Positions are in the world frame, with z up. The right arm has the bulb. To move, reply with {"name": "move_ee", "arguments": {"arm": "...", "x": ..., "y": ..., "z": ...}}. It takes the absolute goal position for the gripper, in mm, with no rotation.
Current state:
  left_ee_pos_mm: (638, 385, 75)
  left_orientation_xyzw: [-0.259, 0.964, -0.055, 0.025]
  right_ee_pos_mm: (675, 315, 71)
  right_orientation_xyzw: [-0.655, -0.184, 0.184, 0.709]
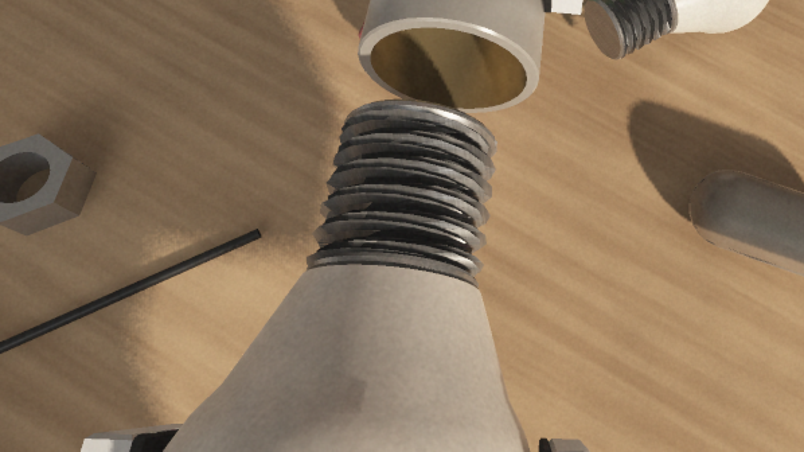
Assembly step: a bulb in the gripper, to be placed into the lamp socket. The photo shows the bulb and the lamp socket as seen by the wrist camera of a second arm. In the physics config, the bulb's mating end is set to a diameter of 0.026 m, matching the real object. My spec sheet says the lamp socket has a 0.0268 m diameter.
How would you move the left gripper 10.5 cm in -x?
{"name": "move_ee", "arguments": {"arm": "left", "x": 533, "y": 385, "z": 75}}
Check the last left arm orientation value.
[-0.259, 0.964, -0.055, 0.025]
